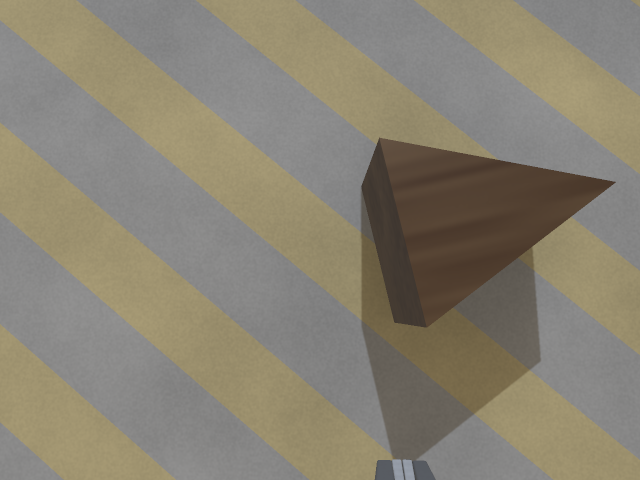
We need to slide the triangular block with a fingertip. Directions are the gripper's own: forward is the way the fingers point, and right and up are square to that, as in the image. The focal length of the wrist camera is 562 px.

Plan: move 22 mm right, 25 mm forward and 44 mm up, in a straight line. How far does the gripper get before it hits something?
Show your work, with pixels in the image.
Path of the gripper's tip: (399, 473) to (501, 239)
Height above the table: 12 mm to 15 mm
After 40 mm, a finger hits the triangular block at (454, 285).
Answer: About 40 mm

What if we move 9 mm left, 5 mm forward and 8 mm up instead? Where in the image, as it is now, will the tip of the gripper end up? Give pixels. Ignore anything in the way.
(357, 426)

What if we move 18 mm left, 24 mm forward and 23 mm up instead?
(320, 317)
